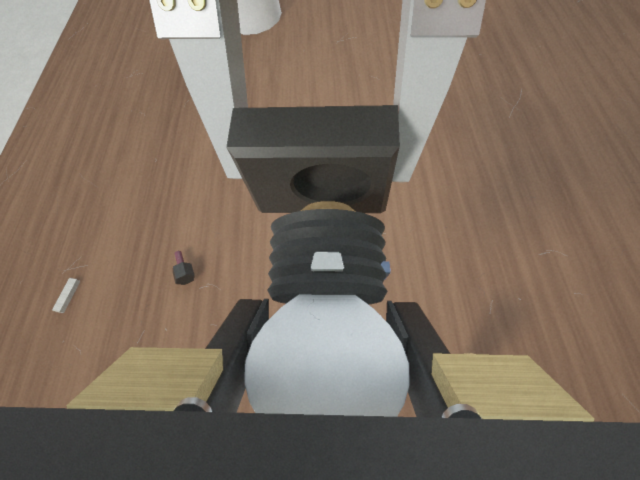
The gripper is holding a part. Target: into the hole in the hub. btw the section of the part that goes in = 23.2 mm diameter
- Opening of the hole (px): (331, 187)
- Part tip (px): (327, 210)
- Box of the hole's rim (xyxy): [293, 166, 370, 205]
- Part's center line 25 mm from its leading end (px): (327, 287)
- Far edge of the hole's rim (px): (331, 205)
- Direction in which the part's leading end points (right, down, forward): [0.01, -0.96, 0.29]
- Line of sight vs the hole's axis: 60.0 degrees

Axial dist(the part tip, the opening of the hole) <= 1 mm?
No
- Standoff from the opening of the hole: 6 mm
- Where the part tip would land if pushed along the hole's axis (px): (328, 193)

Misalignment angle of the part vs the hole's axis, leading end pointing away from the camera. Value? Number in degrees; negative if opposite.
-4.9

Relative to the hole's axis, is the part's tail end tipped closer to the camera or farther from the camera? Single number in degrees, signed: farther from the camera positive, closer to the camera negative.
4.9

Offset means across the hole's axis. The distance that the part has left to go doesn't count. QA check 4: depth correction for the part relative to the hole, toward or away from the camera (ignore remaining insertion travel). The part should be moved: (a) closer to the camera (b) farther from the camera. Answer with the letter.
a

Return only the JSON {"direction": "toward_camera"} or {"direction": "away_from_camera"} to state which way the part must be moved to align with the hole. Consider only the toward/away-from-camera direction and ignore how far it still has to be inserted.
{"direction": "toward_camera"}

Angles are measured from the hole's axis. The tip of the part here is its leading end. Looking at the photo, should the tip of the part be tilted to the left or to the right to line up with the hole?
To the right.

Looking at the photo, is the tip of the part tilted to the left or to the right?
To the left.

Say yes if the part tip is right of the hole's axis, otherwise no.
No
